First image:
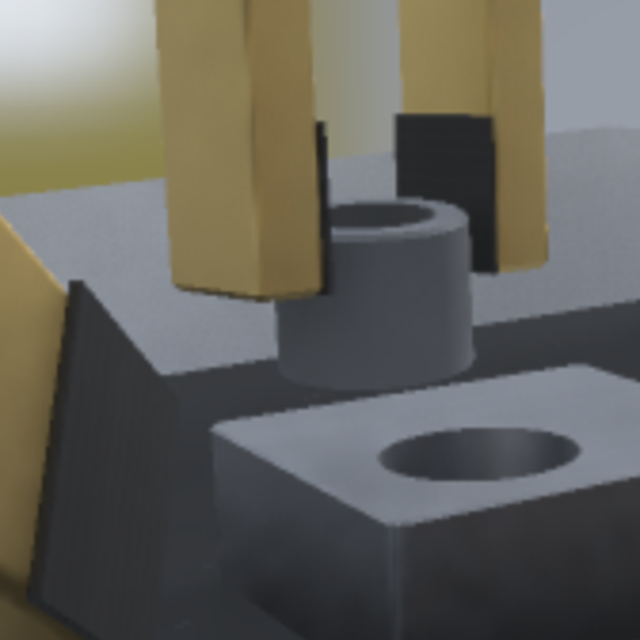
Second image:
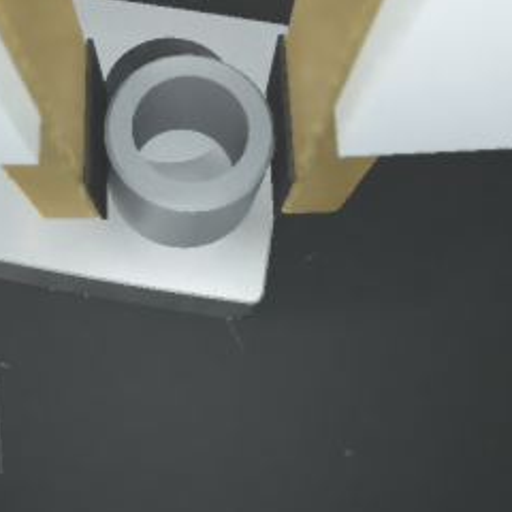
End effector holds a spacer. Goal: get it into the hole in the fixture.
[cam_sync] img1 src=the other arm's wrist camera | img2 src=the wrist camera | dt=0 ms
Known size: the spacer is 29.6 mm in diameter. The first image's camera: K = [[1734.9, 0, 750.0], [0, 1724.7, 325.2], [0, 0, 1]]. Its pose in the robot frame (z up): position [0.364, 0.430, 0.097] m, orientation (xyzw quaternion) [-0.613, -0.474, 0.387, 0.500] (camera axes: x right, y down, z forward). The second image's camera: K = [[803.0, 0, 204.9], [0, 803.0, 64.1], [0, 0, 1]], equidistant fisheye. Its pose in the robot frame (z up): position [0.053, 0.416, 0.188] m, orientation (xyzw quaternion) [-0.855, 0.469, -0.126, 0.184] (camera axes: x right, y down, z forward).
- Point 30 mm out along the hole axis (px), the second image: (170, 34)
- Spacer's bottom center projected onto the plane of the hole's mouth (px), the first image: (380, 431)
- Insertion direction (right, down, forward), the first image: [0.00, 0.98, 0.20]
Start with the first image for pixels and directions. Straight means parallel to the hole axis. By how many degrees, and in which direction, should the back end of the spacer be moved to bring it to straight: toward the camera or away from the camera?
4°, away from the camera
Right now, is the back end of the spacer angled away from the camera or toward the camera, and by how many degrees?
Toward the camera, 4 degrees
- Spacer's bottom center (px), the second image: (182, 176)
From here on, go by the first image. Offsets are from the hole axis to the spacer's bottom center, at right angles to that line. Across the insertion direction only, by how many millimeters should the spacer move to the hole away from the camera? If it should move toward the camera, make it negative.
-15.8 mm
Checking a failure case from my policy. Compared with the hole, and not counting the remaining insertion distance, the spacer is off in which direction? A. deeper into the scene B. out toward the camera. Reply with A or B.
A
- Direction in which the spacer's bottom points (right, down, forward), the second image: [-0.08, 0.48, 0.87]
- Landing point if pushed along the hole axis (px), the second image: (182, 192)
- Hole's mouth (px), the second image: (169, 98)
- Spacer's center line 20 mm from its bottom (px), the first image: (371, 236)
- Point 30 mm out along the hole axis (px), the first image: (473, 256)
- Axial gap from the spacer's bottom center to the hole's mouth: 11.1 mm
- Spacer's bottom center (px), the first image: (377, 362)
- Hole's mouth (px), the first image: (480, 452)
